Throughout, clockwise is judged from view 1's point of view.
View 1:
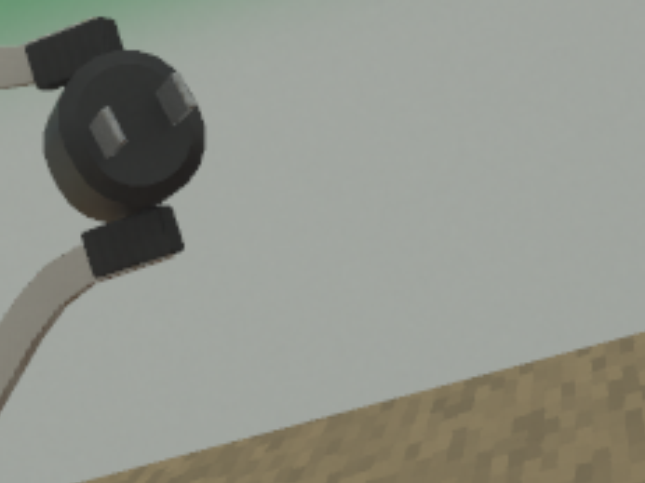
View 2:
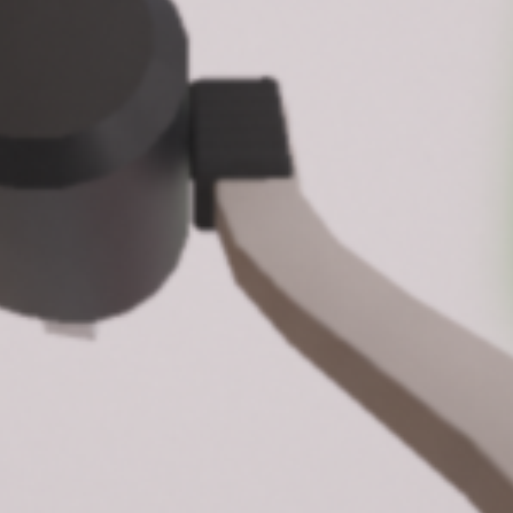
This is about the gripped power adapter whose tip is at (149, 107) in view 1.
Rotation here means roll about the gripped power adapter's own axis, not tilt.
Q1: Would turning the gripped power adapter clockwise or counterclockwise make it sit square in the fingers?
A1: clockwise

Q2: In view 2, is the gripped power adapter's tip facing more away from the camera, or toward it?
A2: away

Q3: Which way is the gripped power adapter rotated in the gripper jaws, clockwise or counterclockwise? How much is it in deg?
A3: 10.9 deg counterclockwise
